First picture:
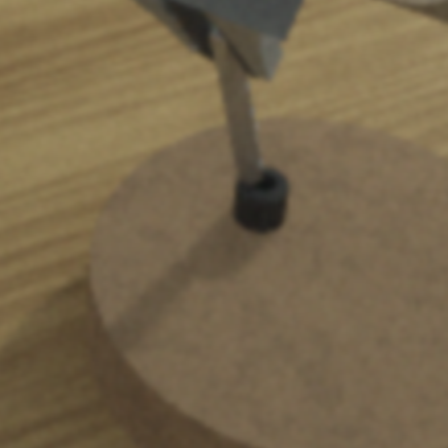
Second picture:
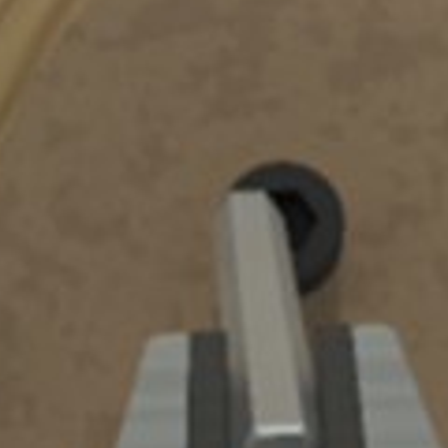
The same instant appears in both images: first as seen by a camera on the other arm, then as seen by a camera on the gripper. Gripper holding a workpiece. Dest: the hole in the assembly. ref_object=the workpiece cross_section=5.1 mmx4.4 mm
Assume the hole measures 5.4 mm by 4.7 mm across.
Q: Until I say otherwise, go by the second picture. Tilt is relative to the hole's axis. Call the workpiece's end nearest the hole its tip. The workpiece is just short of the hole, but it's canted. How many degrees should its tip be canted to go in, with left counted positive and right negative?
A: -3°
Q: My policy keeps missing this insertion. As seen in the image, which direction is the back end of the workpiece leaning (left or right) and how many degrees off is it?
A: Right, 3 degrees
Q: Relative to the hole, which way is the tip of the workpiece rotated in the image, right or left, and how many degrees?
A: Left, 3 degrees
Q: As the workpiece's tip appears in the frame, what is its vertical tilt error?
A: Tip tilted up
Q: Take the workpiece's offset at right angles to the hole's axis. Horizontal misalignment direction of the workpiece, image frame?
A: left
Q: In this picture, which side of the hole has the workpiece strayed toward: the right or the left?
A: It has strayed toward the left.
